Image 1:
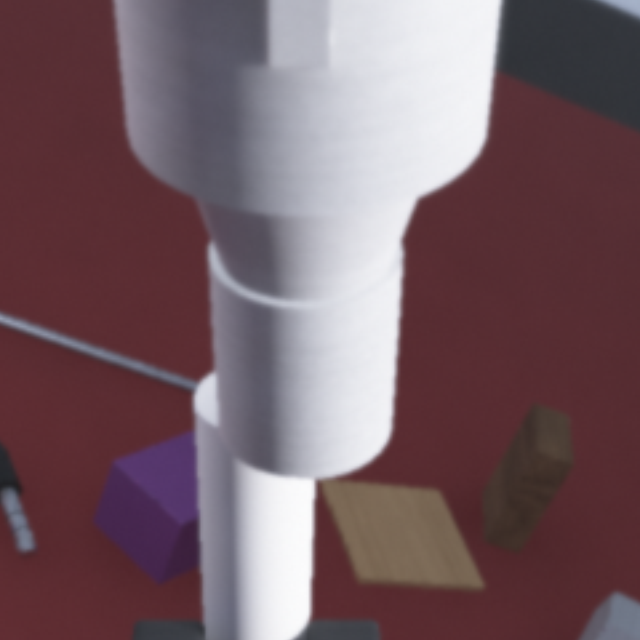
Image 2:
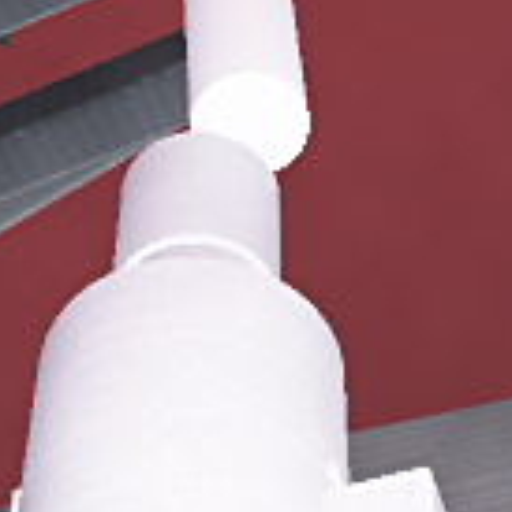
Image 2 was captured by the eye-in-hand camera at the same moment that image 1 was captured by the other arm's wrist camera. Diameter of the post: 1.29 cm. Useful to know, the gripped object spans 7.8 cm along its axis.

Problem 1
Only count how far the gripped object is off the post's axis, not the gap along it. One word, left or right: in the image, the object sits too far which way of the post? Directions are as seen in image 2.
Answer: left
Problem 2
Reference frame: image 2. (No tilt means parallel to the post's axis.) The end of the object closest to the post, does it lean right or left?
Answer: It leans right.
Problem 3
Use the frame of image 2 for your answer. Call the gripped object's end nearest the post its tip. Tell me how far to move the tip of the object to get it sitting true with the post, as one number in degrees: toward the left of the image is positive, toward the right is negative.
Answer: 3°
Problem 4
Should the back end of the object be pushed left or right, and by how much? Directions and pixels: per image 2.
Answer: Right, 3°
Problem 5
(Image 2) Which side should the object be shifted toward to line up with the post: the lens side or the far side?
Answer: the lens side
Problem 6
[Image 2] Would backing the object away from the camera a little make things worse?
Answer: Yes
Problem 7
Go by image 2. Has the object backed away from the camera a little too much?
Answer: Yes
